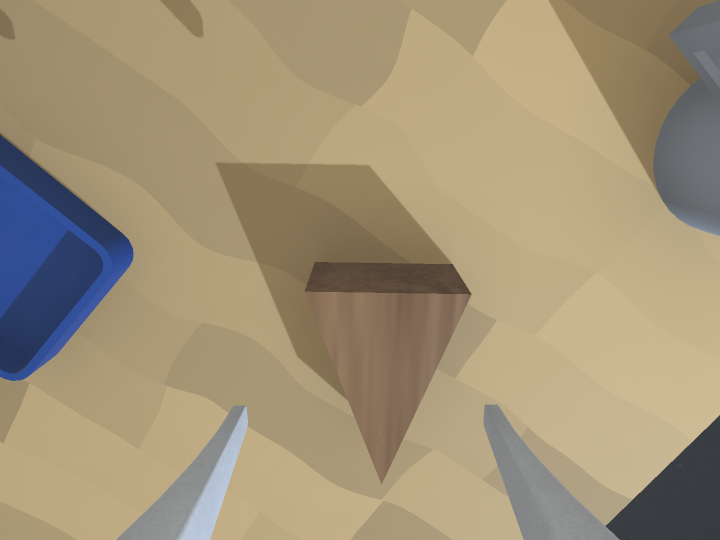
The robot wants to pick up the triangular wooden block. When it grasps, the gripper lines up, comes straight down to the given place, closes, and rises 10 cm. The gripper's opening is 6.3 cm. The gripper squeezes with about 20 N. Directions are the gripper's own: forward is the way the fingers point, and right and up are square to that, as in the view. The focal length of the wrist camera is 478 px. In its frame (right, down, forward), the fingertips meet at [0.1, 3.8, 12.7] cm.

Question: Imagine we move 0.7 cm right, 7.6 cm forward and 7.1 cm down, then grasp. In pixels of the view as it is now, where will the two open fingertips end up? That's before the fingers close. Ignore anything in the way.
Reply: [313, 451] and [449, 451]

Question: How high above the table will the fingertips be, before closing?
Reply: 1.7 cm

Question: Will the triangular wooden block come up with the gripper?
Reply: Yes.

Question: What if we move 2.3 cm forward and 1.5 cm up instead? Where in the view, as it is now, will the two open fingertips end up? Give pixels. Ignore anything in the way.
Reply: [260, 328] and [468, 327]

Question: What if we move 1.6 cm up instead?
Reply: [242, 360] and [488, 359]
